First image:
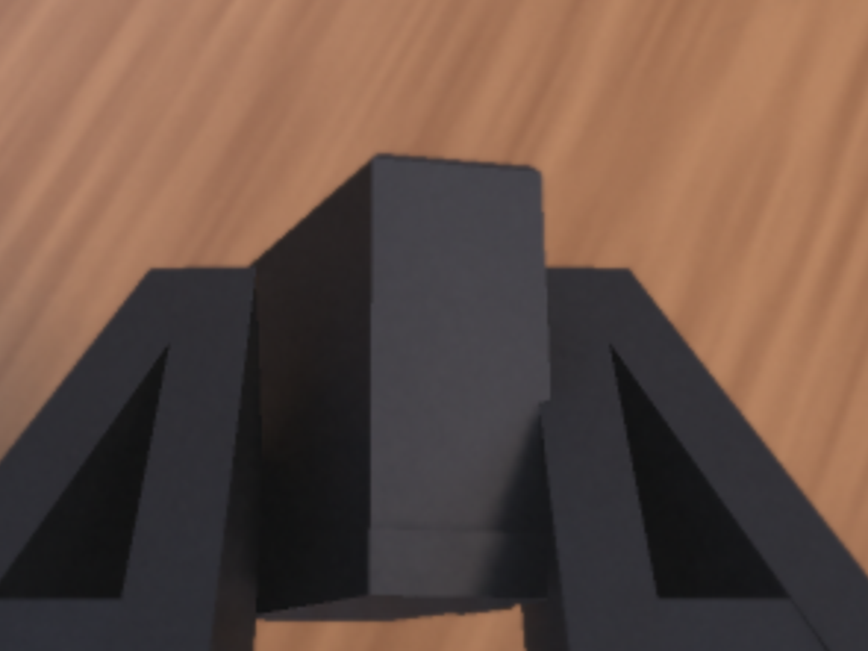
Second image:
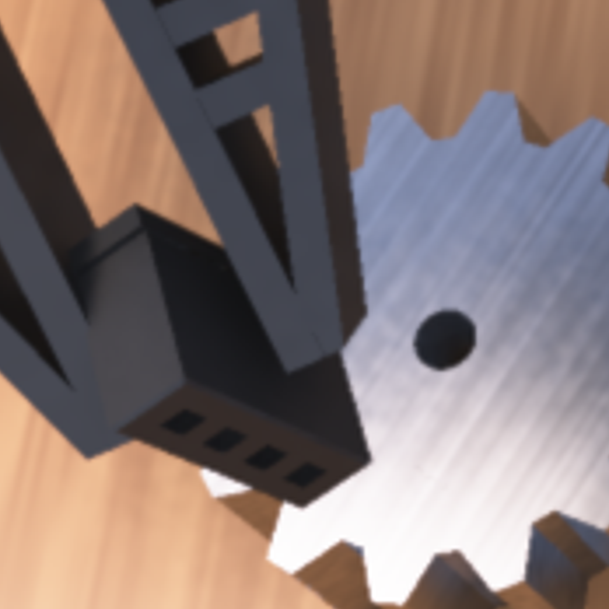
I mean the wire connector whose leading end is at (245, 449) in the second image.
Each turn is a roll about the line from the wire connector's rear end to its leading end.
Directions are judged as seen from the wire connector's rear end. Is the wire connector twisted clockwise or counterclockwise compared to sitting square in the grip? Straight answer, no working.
clockwise
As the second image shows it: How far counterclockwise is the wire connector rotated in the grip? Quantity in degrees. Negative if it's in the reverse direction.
18
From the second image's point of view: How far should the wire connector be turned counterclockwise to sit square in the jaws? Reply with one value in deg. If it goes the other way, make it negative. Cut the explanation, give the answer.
-18
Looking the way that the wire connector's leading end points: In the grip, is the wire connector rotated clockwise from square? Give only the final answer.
yes
